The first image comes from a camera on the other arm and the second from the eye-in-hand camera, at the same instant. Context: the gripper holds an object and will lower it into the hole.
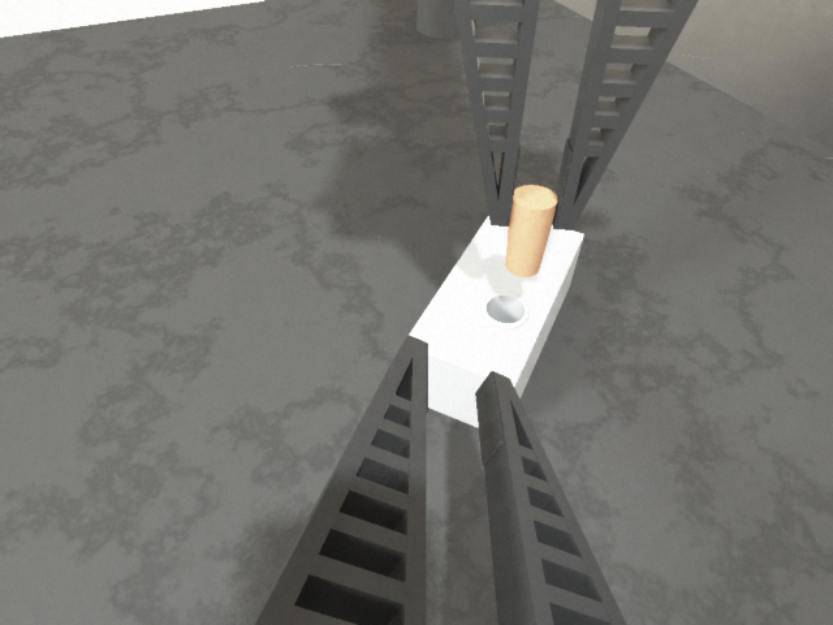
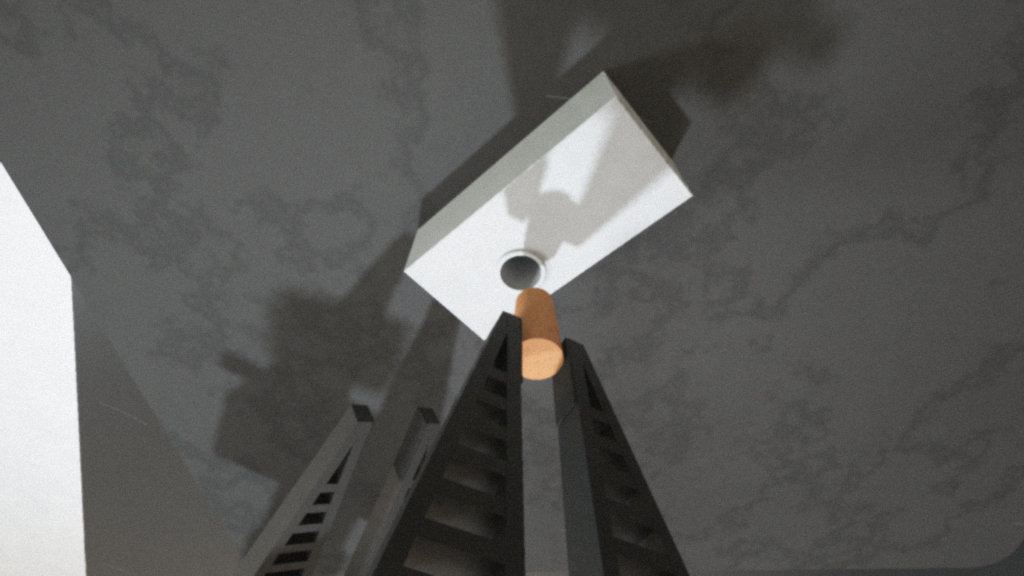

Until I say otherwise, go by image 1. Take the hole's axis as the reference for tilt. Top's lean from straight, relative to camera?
2° away from the camera.
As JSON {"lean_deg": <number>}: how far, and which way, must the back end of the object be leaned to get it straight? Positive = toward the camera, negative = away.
{"lean_deg": 2}
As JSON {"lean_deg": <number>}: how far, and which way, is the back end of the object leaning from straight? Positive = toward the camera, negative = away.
{"lean_deg": -2}
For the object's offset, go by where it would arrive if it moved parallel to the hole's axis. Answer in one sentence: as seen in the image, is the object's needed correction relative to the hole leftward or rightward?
Its needed correction is leftward.
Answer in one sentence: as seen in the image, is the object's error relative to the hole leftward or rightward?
Its error is rightward.
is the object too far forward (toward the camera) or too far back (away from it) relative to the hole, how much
too far back, 3.0 mm
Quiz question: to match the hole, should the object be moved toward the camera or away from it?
Toward it
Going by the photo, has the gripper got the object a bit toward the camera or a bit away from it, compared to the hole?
A bit away from the camera, 3.0 mm.
